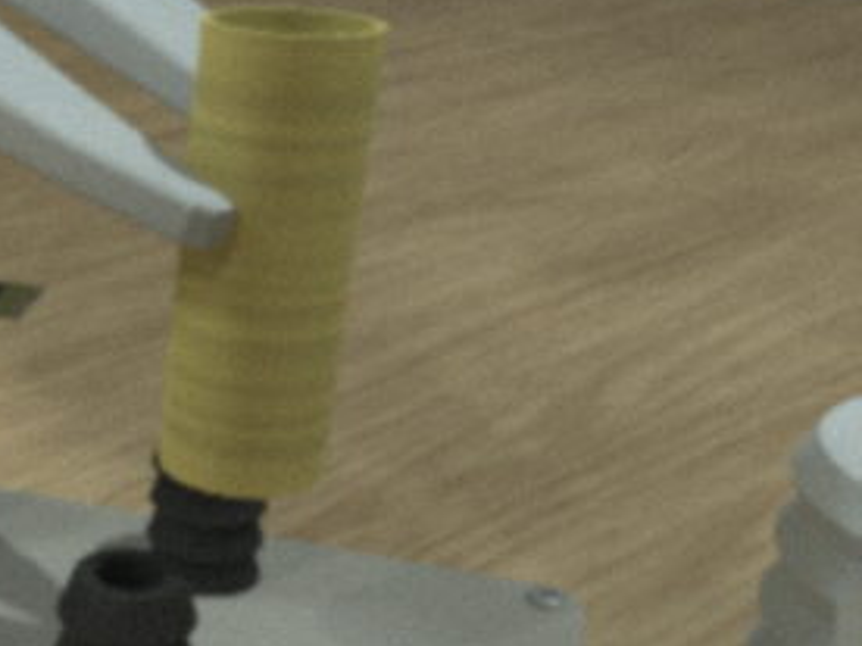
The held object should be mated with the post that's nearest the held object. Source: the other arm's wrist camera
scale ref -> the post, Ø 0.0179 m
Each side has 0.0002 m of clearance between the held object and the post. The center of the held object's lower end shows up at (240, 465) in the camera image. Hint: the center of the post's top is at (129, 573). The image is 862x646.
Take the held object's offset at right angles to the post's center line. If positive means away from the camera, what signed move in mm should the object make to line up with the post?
-9.9 mm
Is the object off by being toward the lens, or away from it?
Away from the lens, 9.9 mm.
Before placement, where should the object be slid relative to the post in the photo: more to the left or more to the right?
It should be slid more to the left.
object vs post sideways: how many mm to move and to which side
12.4 mm, left
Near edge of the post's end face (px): (125, 600)
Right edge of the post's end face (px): (186, 579)
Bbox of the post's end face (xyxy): [73, 547, 186, 601]
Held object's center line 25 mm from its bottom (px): (263, 274)
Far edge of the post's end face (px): (133, 548)
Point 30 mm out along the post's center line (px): (146, 348)
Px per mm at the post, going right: 8.1
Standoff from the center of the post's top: 11.6 mm
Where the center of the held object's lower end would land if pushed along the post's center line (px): (232, 547)
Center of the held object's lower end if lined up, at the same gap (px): (135, 489)
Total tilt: 2°
